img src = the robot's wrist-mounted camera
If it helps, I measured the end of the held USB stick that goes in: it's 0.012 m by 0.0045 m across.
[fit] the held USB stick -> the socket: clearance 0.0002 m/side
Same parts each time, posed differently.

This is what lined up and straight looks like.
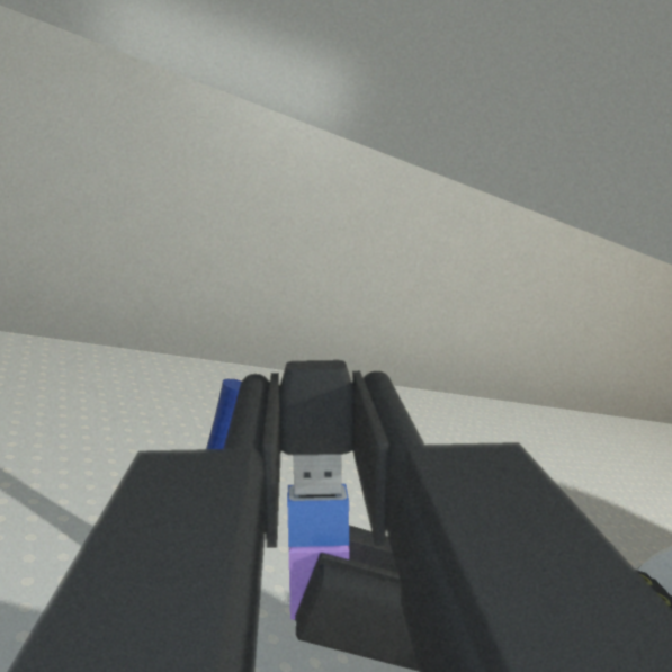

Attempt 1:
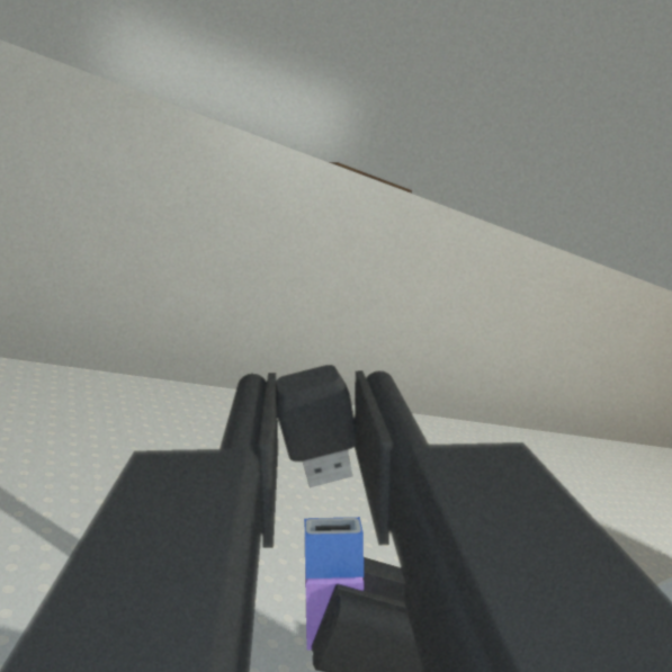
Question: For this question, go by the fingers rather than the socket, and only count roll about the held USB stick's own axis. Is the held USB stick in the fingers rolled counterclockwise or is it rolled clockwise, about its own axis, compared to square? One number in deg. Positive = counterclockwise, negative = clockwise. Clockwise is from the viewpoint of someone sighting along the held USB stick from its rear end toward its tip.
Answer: 8.2
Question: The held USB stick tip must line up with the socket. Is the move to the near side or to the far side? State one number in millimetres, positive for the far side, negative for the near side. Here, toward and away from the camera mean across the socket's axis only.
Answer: -2
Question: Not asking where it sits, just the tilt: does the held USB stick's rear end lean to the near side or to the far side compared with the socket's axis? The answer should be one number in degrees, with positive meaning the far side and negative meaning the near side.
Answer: -21.1
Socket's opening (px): [333, 525]
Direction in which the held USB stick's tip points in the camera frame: [0.19, 0.82, 0.53]
